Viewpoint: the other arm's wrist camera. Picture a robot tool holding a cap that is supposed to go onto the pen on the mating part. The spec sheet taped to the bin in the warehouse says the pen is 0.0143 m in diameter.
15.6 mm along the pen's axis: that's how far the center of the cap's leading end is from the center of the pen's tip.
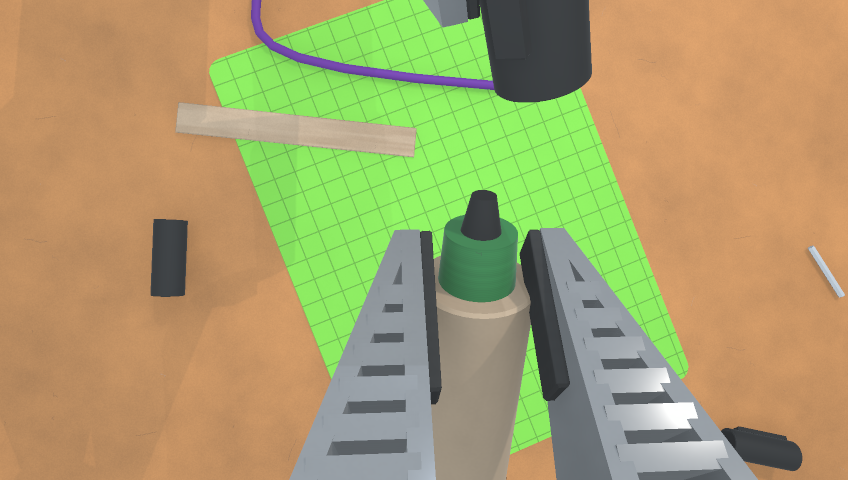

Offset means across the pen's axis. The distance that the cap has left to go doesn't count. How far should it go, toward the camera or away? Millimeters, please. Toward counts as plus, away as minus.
+17.3 mm
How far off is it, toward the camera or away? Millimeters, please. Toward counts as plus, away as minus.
-17.3 mm
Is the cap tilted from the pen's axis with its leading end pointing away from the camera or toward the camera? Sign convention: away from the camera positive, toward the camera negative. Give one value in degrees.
11
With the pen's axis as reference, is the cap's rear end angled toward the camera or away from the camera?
toward
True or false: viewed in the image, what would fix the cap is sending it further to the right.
False
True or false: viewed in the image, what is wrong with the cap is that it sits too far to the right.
True
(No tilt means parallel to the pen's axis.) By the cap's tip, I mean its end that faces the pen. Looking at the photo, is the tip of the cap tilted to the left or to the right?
To the right.
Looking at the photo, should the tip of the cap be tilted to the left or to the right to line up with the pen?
To the left.
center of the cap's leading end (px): (542, 80)
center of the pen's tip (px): (484, 195)
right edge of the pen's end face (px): (496, 196)
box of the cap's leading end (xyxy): [494, 60, 592, 103]
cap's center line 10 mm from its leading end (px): (535, 24)
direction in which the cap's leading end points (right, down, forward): [0.24, 0.76, 0.60]
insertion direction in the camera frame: [-0.02, 0.86, 0.50]
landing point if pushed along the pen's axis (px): (531, 162)
